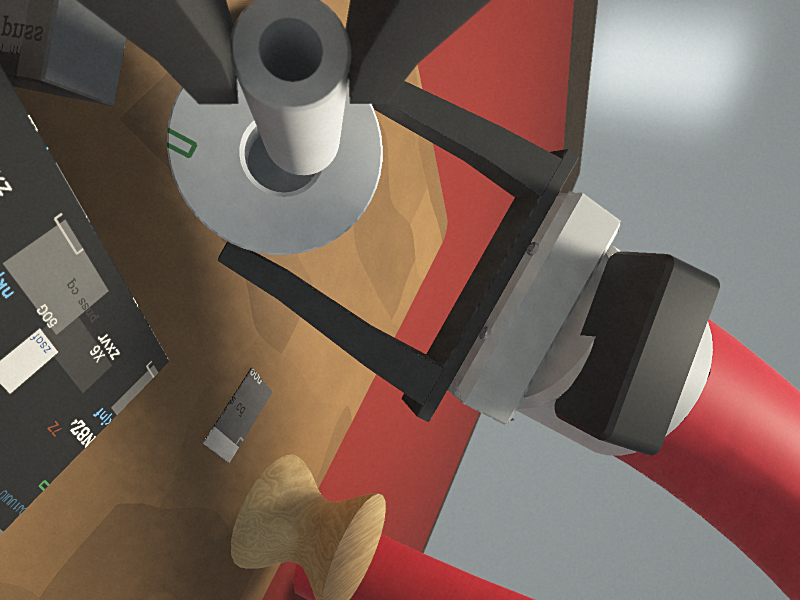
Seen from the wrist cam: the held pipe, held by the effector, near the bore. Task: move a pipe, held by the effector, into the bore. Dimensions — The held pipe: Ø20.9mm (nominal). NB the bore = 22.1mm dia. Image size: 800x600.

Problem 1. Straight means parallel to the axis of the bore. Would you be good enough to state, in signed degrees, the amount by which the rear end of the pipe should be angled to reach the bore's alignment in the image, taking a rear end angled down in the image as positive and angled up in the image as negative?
+6°

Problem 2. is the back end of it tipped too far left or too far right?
left

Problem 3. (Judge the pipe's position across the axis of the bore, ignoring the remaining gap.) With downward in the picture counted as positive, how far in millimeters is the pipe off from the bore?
-3.3 mm

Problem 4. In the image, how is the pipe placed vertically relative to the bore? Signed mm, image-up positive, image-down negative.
+3.3 mm

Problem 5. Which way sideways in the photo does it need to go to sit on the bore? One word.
left
